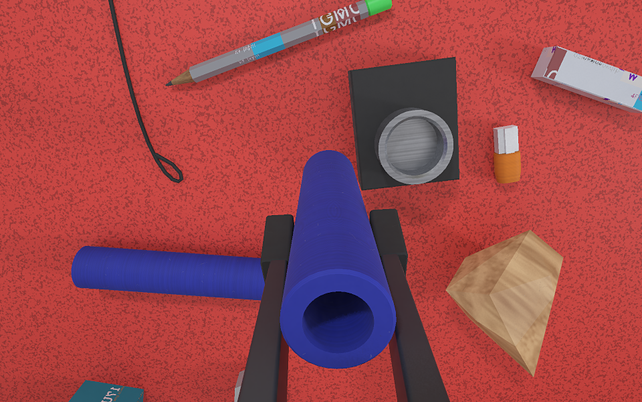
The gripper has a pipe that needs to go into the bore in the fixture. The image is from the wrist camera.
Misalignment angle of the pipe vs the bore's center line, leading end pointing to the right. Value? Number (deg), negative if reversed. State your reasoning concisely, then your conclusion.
Leading end at [328, 175]
50 mm back along its center line: [330, 207]
If it were straight, that would be at [329, 202]
The difference has a component of 0.8 px to the right
At about 2.48 px/mm, that's 0.8 / 2.48 = 0.3 mm
Its tail end leans asin(0.3 / 50) = 0° that way
=> 0
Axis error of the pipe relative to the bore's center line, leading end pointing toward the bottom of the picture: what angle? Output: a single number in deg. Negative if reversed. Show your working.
Leading end at [328, 175]
50 mm back along its center line: [330, 207]
If it were straight, that would be at [329, 202]
The difference has a component of 5.0 px toward the bottom of the picture
At about 2.38 px/mm, that's 5.0 / 2.38 = 2.1 mm
Its tail end leans asin(2.1 / 50) = 2° that way, so its leading end points toward the top of the picture
=> -2
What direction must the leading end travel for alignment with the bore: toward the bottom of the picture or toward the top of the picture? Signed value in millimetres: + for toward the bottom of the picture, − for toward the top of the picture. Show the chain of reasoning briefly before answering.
Leading end at [328, 175], bore at [415, 148]
Gap along the axis ≈ 4.0 mm
Pushed straight in, it lands at [328, 173]
Its miss has a component of 25.9 px toward the bottom of the picture
Scale that way ≈ 1.9 px/mm
Offset = 25.9 / 1.9 = 13.6 mm
=> -13.6
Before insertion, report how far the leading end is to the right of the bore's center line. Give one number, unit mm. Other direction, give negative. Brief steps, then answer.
Leading end at [328, 175], bore at [415, 148]
Gap along the axis ≈ 4.0 mm
Pushed straight in, it lands at [328, 173]
Its miss has a component of 86.3 px to the left
Scale that way ≈ 1.92 px/mm
Offset = 86.3 / 1.92 = 44.9 mm
=> -44.9
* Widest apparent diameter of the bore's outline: 59 px
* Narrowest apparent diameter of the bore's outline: 55 px
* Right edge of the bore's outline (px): [444, 148]
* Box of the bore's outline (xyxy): [387, 119, 444, 176]
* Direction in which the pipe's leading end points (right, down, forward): [0.01, -0.32, 0.95]
